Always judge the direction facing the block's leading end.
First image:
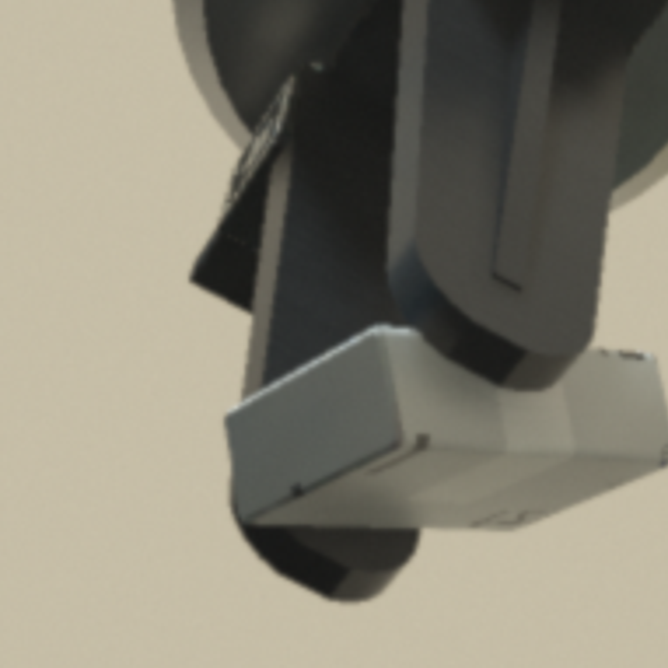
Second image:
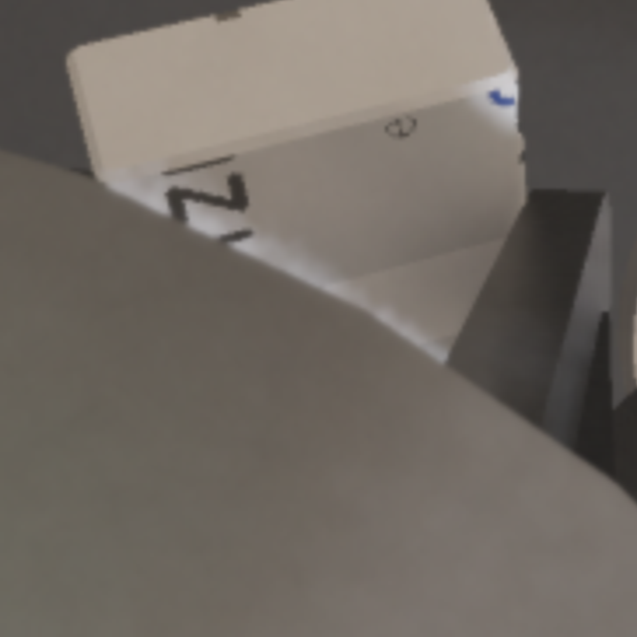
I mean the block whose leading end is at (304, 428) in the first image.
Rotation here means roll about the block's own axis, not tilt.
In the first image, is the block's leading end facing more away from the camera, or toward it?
Toward
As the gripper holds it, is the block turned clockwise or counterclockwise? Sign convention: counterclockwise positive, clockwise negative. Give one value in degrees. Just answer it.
-22.8
